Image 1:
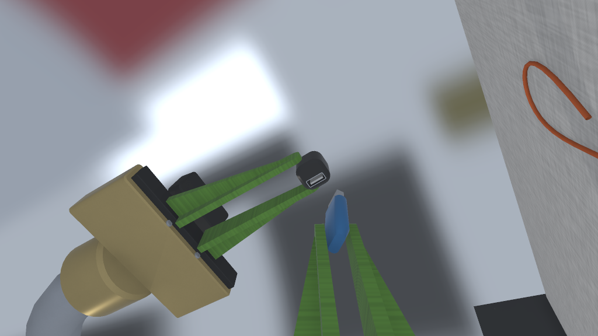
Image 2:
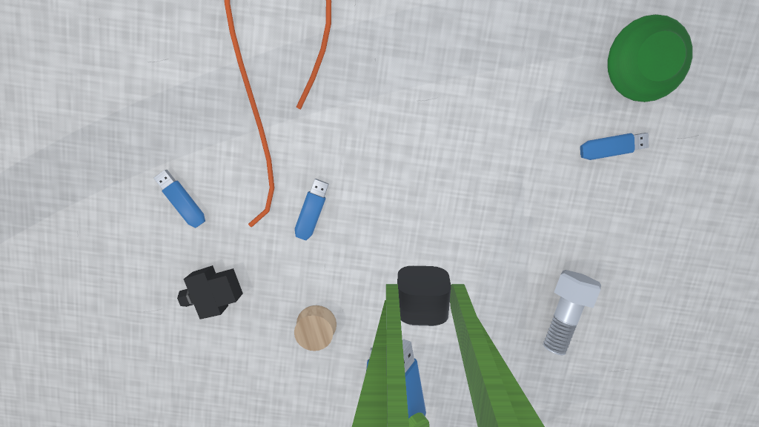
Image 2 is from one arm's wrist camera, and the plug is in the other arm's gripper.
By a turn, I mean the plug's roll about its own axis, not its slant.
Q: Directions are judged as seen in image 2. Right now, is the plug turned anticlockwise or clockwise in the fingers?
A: Anticlockwise

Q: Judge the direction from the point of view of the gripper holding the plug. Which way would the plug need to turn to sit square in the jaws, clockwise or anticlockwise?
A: Anticlockwise

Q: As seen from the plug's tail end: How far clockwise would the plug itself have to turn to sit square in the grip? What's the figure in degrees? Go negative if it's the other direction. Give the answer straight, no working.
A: -25.3
